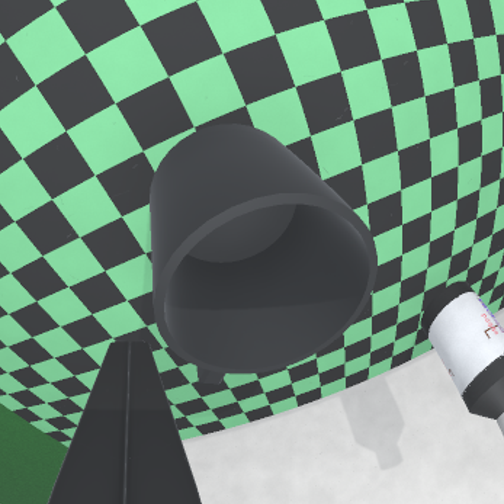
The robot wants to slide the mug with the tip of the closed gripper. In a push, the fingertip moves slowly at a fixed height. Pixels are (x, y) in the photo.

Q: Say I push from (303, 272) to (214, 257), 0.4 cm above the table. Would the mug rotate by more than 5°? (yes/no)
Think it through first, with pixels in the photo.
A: In the photo, it goes mostly left.
The center of mass is at (239, 243). Projected to the push's height, it's at (226, 213).
The push's line passes below the center of mass.
Pushing left, below the center of mass, turns it clockwise.
Answer: yes
